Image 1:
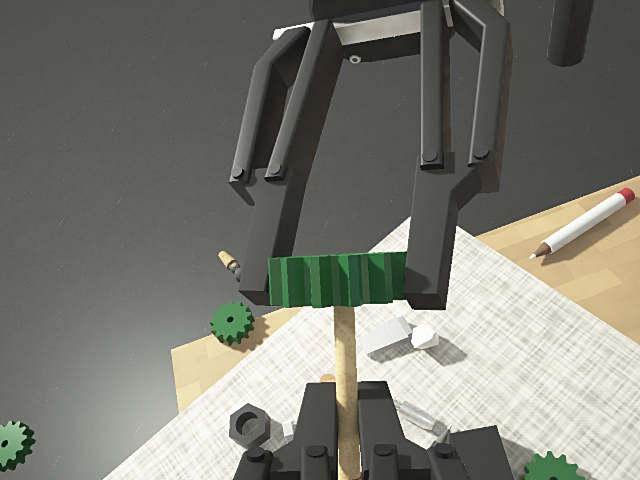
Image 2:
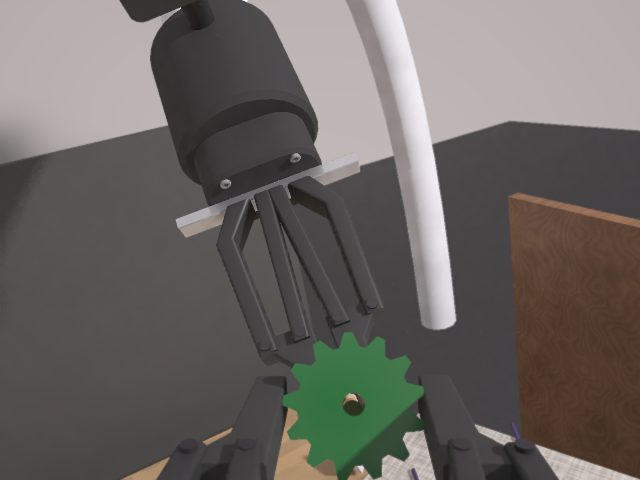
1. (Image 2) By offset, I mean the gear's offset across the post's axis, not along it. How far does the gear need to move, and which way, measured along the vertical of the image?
2.2 mm toward the bottom
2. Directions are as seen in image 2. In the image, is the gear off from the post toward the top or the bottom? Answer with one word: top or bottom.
top
